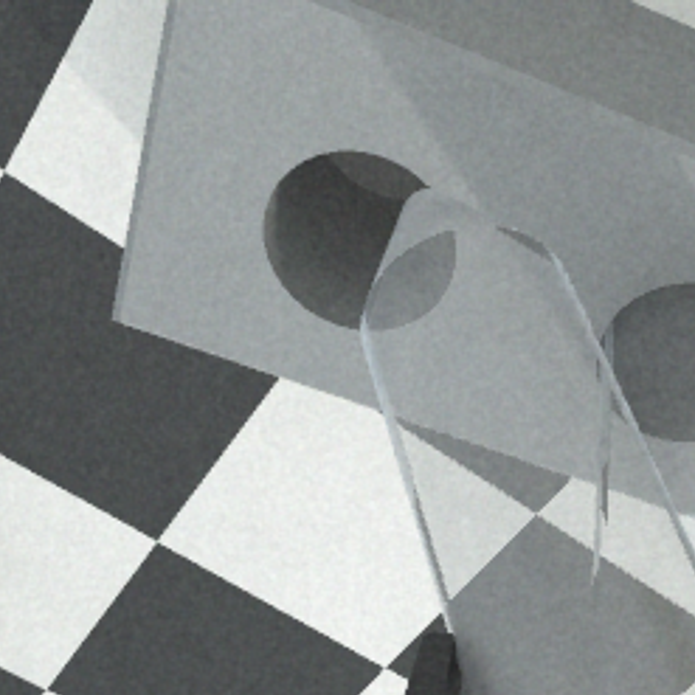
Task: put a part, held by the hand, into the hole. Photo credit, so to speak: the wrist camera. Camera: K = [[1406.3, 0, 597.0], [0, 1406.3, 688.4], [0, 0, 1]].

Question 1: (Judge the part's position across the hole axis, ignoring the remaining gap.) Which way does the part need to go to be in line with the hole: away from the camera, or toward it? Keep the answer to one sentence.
It needs to go away from the camera.

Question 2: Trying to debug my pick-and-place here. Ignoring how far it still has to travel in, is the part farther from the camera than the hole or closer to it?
Closer

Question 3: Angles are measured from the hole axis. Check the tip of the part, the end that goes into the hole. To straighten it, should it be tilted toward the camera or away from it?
Away from it

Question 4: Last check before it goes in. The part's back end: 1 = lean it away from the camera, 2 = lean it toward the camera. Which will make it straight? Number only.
2

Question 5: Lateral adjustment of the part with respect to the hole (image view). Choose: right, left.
Left

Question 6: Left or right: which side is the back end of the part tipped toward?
Right

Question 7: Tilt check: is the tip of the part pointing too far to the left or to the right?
left

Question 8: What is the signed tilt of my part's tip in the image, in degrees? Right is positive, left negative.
-20°
